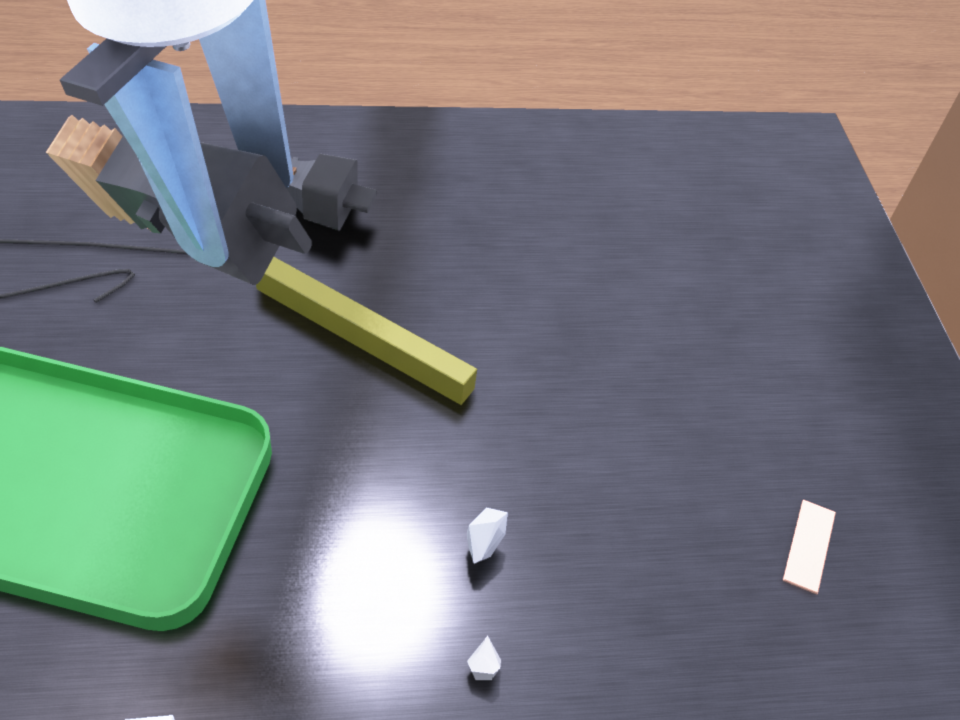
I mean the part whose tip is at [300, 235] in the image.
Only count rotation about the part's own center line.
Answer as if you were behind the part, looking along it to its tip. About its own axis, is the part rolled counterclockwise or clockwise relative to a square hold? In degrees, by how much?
16.9 deg clockwise

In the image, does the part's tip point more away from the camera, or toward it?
toward
